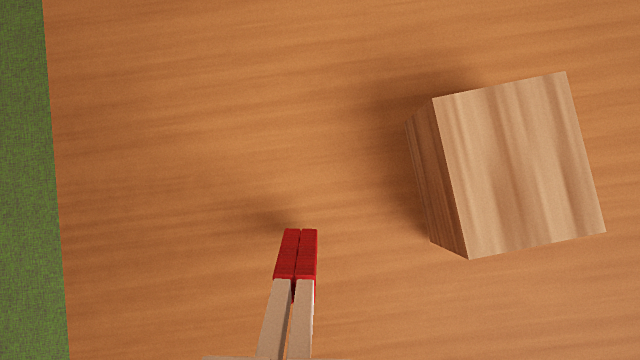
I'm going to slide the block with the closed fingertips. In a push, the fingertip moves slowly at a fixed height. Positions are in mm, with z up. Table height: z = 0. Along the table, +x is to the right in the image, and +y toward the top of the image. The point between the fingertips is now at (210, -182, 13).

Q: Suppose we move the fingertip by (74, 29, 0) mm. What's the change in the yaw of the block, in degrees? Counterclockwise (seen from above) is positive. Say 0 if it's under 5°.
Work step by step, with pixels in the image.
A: The push goes from (301, 240) to (459, 177).
In the image, it goes mostly right.
The center of mass is at (488, 168). Projected to the push's height, it's at (481, 169).
The push's line passes through the center of mass.
Pushing right, through the center of mass, slides it with almost no turn.
Answer: 0
